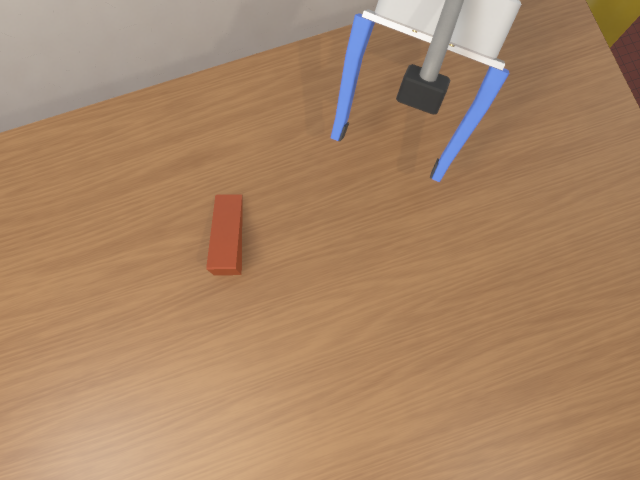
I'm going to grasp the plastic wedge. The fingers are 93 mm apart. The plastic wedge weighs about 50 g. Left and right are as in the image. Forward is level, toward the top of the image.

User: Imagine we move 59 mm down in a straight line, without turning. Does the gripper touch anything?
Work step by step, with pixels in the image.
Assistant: Path of the gripper's tip: [385, 157] to [379, 176]
Height above the table: 57 mm to -3 mm
After 50 mm, a finger hits the table at [334, 152].
Answer: Yes.
